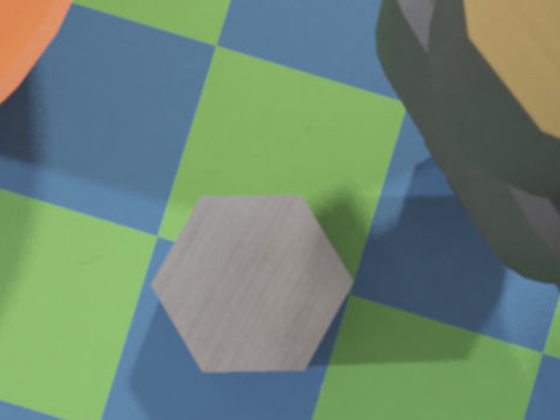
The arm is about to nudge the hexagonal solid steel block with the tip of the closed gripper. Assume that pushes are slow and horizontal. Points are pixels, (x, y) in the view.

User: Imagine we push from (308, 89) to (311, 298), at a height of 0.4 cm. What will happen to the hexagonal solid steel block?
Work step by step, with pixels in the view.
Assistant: In the view, it goes mostly down.
The center of mass is at (254, 285).
The push's line passes right of the center of mass.
Pushing down, right of the center of mass, turns it clockwise.
Answer: It slides, and turns clockwise by about 55° (seen from above).
